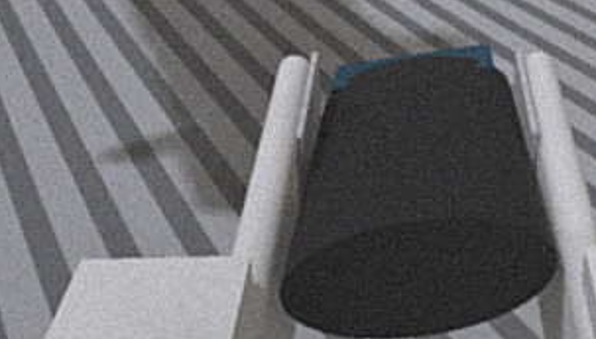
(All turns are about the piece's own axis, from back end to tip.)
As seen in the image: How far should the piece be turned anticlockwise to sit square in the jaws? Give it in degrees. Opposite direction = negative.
-8
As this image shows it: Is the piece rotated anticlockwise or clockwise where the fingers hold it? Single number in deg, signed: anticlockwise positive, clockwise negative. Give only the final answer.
+8
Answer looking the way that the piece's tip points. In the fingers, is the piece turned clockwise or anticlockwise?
Anticlockwise
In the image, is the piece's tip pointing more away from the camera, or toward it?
Away
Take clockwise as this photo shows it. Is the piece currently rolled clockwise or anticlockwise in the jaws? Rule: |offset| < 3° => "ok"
Anticlockwise
